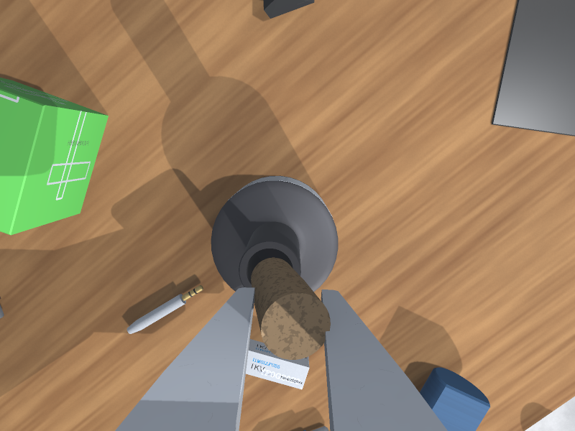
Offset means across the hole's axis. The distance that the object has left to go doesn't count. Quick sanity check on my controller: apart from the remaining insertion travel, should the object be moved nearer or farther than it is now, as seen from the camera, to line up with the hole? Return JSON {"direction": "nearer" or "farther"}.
{"direction": "farther"}
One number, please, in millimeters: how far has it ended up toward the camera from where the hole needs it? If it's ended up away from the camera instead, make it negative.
+1.1 mm
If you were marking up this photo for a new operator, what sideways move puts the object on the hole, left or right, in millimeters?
Left, 1.5 mm
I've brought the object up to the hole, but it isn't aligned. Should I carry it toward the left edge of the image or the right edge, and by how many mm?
The left edge, 1.5 mm
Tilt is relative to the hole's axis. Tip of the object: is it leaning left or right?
Left.
